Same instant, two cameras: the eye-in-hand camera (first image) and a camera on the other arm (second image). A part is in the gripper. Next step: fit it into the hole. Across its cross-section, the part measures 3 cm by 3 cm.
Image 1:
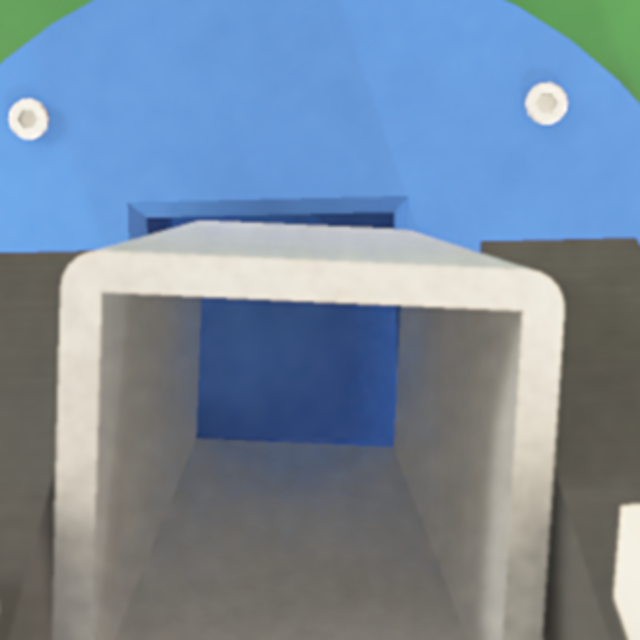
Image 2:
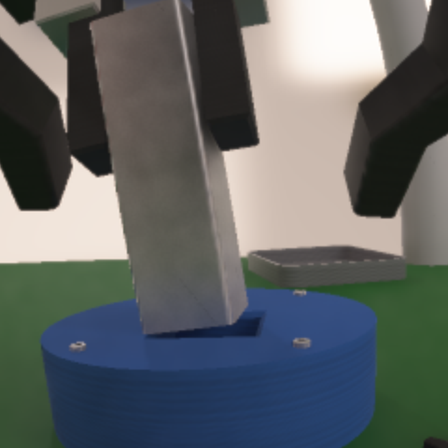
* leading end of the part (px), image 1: (299, 344)
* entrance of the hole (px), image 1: (270, 340)
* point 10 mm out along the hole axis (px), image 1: (260, 348)
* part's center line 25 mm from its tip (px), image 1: (299, 366)
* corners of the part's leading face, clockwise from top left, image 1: (185, 220), (424, 230), (411, 466), (176, 456)
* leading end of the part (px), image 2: (198, 318)
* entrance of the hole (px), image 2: (209, 323)
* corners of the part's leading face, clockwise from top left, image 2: (140, 335), (169, 313), (249, 303), (233, 324)
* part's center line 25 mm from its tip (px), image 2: (184, 244)
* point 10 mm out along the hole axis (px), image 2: (207, 294)
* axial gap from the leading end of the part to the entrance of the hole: 2 mm
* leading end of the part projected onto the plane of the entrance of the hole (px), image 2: (198, 323)
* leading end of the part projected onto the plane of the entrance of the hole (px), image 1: (300, 343)
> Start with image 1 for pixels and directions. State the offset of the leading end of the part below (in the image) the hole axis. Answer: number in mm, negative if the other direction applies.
0
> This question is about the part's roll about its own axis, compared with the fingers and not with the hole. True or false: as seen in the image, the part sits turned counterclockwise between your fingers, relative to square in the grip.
False
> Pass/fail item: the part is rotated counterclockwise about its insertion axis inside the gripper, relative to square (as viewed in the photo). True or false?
False
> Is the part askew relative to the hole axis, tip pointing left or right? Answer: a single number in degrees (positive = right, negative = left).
-6.1
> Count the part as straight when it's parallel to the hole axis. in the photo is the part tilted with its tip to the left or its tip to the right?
left
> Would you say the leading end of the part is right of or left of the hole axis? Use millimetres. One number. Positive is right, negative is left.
4
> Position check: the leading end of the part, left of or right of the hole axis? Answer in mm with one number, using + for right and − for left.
4
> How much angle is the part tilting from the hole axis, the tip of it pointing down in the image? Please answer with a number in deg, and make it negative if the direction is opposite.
0.2
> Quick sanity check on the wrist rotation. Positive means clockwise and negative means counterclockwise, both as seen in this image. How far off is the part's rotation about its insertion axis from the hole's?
3.9°
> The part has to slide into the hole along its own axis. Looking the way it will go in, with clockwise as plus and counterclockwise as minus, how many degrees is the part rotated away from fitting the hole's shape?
+3.9°
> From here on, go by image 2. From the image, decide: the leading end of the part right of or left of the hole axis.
left
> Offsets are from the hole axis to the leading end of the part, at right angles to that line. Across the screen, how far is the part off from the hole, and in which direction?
4 mm to the left
